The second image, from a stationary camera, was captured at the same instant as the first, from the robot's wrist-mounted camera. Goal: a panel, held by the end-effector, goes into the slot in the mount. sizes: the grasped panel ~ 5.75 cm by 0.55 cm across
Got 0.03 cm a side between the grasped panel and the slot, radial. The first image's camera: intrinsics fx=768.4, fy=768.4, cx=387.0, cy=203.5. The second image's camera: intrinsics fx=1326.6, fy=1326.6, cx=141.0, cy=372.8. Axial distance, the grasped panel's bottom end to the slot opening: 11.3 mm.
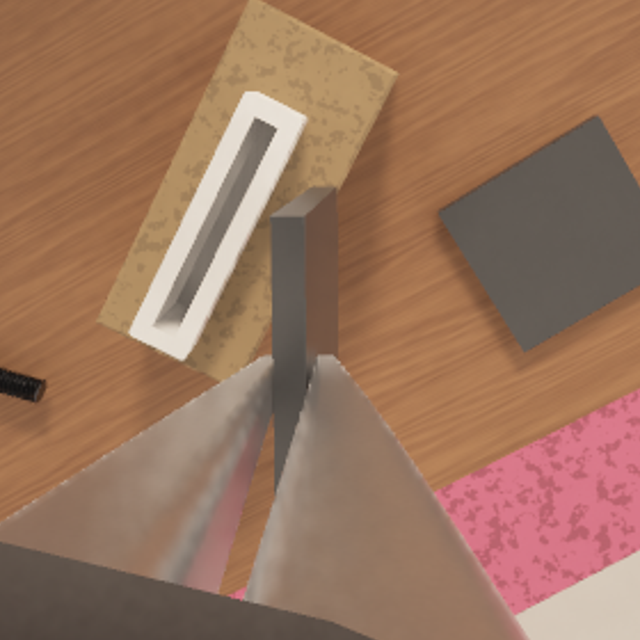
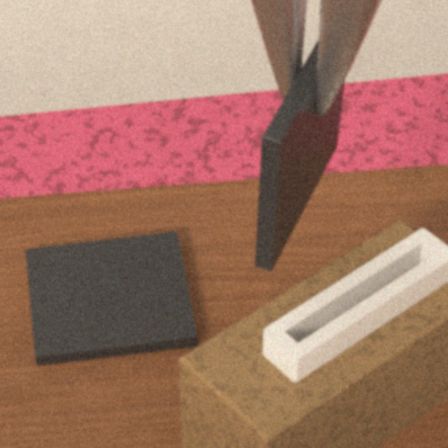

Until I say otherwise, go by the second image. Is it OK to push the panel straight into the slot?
Not yet. Swing the panel's rear end 3° further from the camera, pivoting on its leading end. Roll it 27° clockwise, as seen from its rear end. Move the panel 22 mm to the right and 24 mm nearer to the camera. Then guide it straight in.
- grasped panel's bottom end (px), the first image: (326, 309)
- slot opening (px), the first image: (213, 229)
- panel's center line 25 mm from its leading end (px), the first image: (312, 340)
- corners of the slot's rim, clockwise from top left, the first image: (254, 116), (278, 128), (174, 337), (152, 326)
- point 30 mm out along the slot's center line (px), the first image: (181, 257)
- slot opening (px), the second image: (362, 291)
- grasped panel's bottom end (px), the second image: (297, 205)
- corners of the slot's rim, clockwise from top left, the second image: (284, 331), (423, 242), (437, 252), (297, 343)
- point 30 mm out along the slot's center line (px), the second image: (371, 220)
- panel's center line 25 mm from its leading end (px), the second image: (302, 146)
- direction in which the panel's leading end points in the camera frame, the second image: [0.03, 0.59, 0.81]
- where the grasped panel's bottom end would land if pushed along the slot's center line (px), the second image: (295, 231)
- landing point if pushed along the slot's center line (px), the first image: (330, 296)
